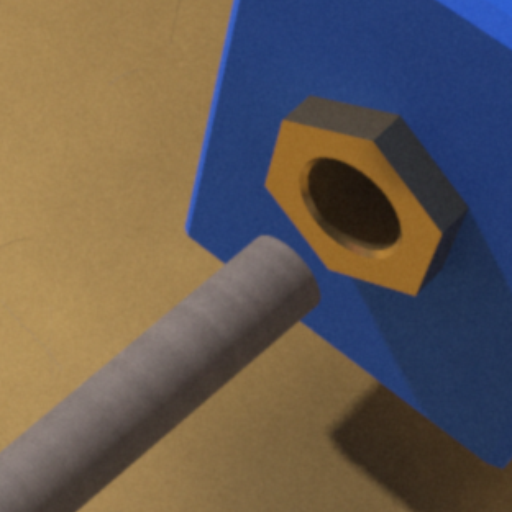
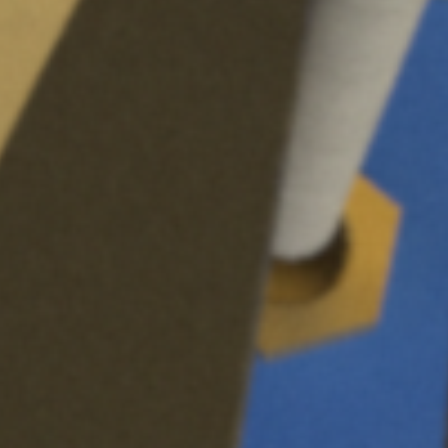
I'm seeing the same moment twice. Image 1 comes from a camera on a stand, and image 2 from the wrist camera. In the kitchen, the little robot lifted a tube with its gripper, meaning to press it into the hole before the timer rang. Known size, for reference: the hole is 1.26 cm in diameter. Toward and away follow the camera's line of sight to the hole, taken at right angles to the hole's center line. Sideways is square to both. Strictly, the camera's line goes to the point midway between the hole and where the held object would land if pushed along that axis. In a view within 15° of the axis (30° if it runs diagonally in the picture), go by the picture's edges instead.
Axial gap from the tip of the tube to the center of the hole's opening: 11 mm
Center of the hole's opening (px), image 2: (289, 242)
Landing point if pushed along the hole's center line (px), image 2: (286, 242)
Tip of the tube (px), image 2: (288, 211)
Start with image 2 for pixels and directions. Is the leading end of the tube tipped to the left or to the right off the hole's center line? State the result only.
Left
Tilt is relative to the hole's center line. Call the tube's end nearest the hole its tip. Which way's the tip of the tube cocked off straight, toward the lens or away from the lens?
Toward
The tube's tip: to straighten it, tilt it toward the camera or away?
Away, by 4°.
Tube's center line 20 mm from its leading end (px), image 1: (154, 384)
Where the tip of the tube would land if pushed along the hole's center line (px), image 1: (351, 210)
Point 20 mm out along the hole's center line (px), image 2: (293, 185)
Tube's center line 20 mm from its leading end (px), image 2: (313, 135)
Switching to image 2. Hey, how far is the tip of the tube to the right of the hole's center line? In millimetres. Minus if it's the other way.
0
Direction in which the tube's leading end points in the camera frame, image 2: [-0.19, 0.53, 0.82]
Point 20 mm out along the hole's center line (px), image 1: (234, 318)
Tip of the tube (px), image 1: (286, 271)
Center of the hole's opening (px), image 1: (349, 208)
